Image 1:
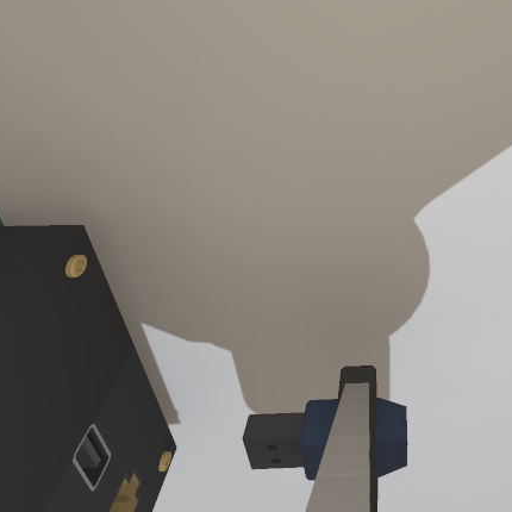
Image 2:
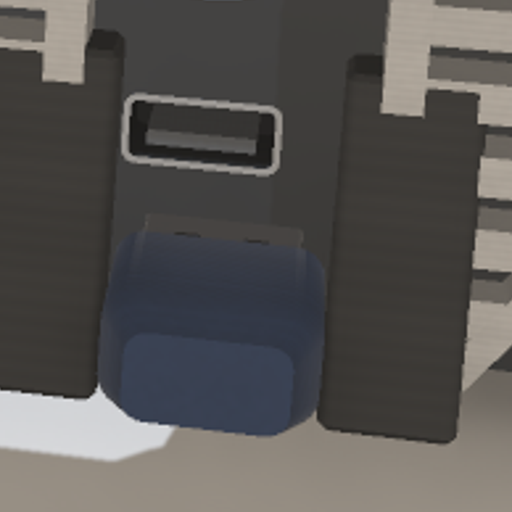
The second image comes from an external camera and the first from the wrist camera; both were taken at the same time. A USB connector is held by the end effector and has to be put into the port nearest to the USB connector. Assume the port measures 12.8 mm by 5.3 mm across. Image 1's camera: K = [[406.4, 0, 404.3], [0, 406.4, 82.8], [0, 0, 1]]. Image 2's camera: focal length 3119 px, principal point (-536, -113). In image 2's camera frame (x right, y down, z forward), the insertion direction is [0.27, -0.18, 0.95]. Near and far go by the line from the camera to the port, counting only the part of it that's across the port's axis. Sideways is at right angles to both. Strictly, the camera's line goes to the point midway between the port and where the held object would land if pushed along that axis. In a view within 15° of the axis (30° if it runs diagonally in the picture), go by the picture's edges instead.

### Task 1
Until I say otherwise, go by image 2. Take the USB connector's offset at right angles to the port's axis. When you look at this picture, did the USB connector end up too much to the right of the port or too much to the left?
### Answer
right
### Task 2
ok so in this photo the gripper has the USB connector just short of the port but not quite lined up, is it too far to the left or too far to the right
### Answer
too far to the right
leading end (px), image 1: (249, 442)
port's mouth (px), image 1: (92, 457)
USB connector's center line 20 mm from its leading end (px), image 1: (344, 438)
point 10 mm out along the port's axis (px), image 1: (141, 455)
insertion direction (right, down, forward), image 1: [-1.00, 0.00, -0.04]
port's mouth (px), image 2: (201, 134)
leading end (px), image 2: (222, 246)
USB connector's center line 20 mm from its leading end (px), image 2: (213, 325)
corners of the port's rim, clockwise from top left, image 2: (131, 99), (276, 113), (272, 169), (127, 155)
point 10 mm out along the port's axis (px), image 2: (195, 163)
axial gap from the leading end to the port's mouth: 33 mm
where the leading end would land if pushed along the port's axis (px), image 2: (238, 140)
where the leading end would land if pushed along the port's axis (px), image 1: (88, 447)
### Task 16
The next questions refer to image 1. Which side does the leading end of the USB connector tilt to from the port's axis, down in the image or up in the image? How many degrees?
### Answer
0 degrees
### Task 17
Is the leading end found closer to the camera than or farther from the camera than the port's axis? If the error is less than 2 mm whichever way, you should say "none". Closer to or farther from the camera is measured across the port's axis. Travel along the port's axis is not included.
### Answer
closer
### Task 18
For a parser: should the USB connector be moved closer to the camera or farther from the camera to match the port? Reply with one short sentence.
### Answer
It should be moved farther from the camera.
